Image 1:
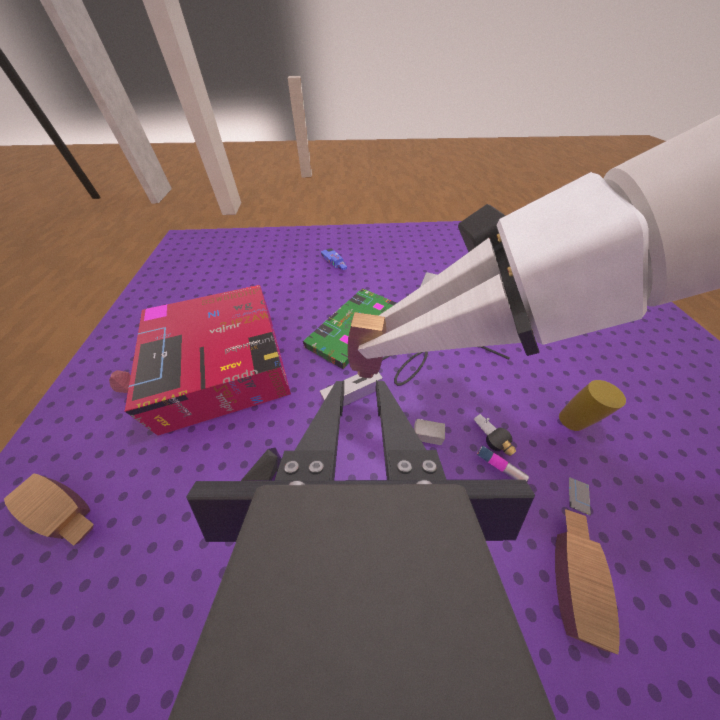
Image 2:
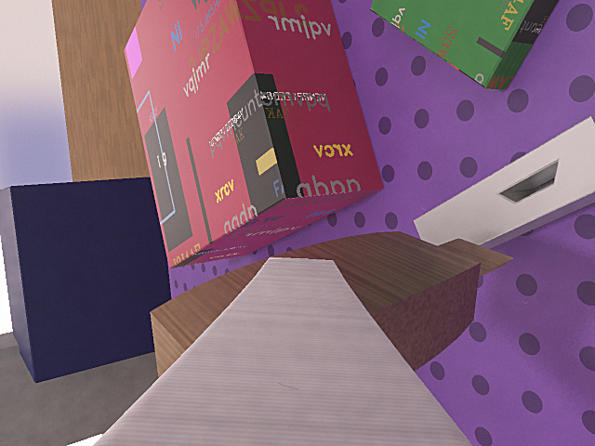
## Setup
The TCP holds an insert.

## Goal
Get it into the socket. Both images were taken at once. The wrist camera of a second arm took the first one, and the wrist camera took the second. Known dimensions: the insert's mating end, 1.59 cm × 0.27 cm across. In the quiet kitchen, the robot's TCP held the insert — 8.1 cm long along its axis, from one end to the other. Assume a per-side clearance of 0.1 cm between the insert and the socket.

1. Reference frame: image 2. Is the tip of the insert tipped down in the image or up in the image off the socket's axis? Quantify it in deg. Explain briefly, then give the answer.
Tip at [485, 252]
30 mm back along its center line: [401, 286]
If it were straight, that would be at [399, 273]
The difference has a component of 13.8 px down in the image
At about 4.69 px/mm, that's 13.8 / 4.69 = 2.9 mm
Its tail end leans asin(2.9 / 30) = 6° that way, so its tip points up in the image
Final answer: up, 6 deg
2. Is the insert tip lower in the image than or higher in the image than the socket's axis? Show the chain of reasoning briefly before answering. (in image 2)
Tip at [485, 252], socket at [529, 185]
Gap along the axis ≈ 26.1 mm
Pushed straight in, it lands at [542, 238]
Its miss has a component of 54.1 px down in the image
Scale that way ≈ 3.6 px/mm
Offset = 54.1 / 3.6 = 15.0 mm
Final answer: lower
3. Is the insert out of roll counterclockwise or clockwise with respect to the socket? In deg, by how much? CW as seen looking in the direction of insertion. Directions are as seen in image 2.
clockwise, 39 deg
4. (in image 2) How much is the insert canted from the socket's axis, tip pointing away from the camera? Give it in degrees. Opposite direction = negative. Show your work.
If it were straight, the insert would be seen about 37° from end-on
It's seen about 39° from end-on
Its tail end leans 39 - 37 = 2° away from the camera, so its tip points towards the camera
Final answer: -2
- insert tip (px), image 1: [365, 376]
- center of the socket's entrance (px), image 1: [360, 379]
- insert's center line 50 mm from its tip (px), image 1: [366, 346]
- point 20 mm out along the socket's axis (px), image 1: [360, 368]
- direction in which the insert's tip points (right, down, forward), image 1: [-0.01, 0.55, 0.84]
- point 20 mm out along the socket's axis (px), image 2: [486, 191]
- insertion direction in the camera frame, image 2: [0.82, -0.11, 0.57]
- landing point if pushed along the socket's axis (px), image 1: [364, 391]
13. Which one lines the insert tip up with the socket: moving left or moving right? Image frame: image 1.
left
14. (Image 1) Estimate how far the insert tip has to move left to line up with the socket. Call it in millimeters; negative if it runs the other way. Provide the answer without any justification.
4.5
